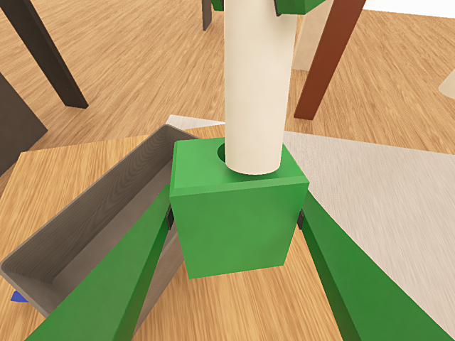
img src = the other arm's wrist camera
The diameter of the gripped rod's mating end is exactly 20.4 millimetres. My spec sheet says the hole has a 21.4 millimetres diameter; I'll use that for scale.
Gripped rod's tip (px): (252, 161)
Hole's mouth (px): (241, 151)
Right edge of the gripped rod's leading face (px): (279, 162)
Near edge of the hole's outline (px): (240, 166)
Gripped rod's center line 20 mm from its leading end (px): (255, 107)
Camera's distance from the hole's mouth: 9.2 cm
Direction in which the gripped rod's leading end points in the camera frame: [0.00, 0.90, 0.44]
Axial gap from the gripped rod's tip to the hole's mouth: 3.7 mm
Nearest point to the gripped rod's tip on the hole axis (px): (242, 144)
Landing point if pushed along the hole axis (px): (251, 169)
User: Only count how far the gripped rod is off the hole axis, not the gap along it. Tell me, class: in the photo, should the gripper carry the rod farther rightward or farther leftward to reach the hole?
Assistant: It should carry it farther leftward.
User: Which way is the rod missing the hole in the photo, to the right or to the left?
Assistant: It's missing it to the right.
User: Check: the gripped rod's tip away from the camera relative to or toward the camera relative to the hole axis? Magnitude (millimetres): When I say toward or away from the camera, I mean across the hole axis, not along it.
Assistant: 11.9 mm toward
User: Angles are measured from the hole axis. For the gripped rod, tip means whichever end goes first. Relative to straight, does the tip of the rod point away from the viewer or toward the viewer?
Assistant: toward
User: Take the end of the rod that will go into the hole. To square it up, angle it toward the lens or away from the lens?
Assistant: Away from the lens
